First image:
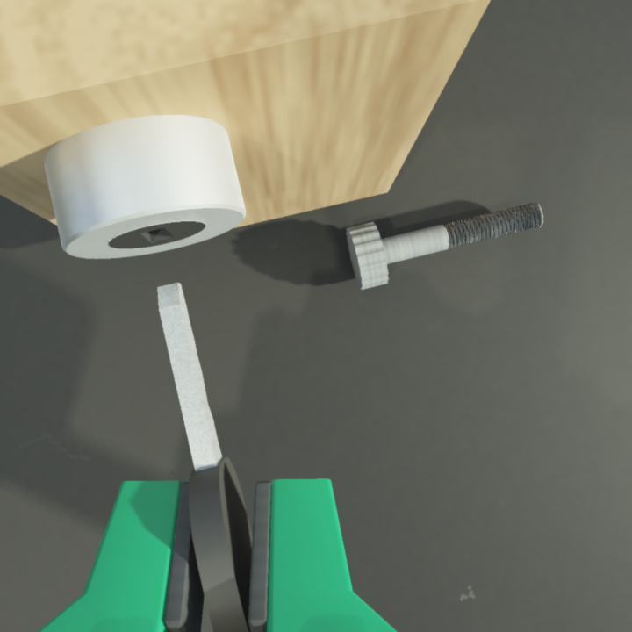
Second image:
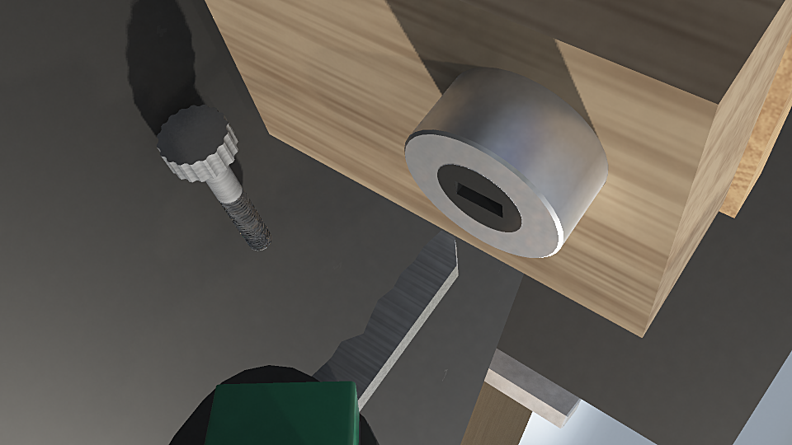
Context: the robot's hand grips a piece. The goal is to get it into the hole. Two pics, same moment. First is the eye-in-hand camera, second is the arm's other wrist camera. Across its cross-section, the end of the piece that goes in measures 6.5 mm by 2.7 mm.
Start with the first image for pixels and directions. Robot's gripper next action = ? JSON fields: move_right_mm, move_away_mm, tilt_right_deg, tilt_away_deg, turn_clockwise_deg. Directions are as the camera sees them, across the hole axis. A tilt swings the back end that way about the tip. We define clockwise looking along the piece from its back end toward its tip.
{"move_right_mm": 0.0, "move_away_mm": 0.0, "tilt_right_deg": 0, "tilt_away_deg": 0, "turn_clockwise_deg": 0}
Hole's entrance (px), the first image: [157, 235]
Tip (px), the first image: [169, 285]
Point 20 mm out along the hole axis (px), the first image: [192, 387]
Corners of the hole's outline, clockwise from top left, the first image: [139, 233], [164, 227], [174, 237], [151, 242]
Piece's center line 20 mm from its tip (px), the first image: [203, 438]
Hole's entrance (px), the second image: [478, 199]
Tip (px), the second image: [449, 239]
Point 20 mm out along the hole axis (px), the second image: [384, 325]
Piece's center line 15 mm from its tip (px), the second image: [376, 336]
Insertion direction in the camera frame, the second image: [0.58, -0.74, 0.33]
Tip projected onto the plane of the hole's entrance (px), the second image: [478, 199]
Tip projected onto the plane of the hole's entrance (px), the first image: [157, 235]

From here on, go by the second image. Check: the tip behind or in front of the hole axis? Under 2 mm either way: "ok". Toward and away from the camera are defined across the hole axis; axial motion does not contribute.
ok

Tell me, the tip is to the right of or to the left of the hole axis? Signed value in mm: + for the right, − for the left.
0.0

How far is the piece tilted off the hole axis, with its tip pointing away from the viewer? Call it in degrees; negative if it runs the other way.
0
